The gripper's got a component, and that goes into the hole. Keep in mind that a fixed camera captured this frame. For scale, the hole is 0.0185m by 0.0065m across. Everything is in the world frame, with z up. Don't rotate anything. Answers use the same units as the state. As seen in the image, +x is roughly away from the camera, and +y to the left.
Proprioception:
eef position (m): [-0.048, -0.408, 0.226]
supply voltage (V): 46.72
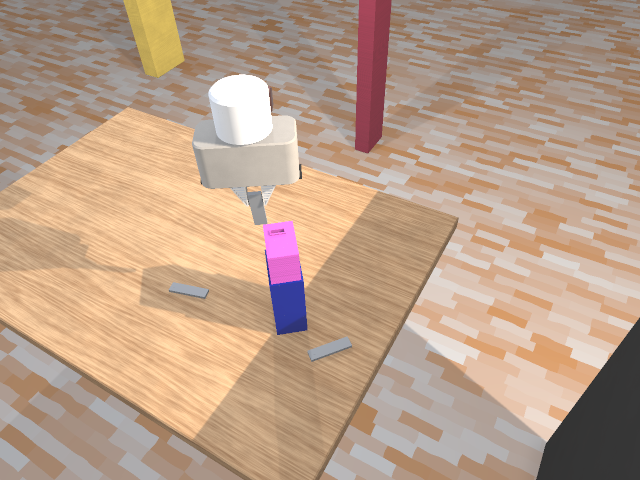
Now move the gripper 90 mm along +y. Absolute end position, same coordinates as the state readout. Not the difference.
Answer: [-0.048, -0.318, 0.226]
